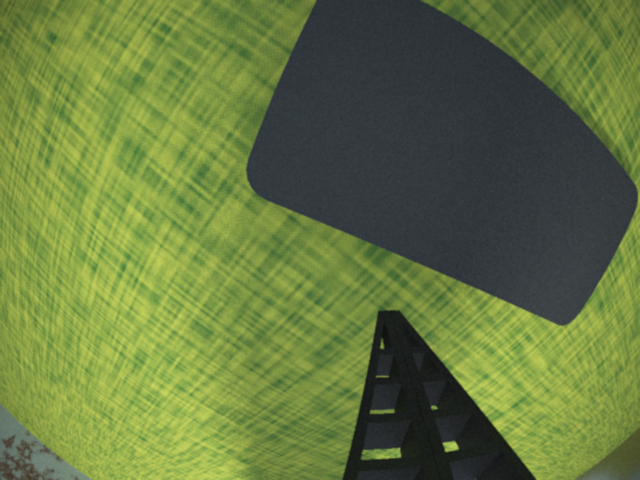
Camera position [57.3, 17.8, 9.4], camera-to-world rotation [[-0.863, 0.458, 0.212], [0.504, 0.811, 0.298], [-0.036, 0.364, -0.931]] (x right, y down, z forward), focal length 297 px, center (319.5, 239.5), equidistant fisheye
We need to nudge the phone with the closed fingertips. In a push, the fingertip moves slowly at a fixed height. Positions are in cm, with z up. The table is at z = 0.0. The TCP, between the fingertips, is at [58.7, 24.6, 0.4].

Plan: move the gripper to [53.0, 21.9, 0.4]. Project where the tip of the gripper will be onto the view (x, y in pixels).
[499, 184]

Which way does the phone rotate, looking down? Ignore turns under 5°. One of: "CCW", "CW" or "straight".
straight

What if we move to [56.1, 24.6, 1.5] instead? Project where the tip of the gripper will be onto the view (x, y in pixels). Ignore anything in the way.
[460, 301]

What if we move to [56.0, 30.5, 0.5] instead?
[481, 375]
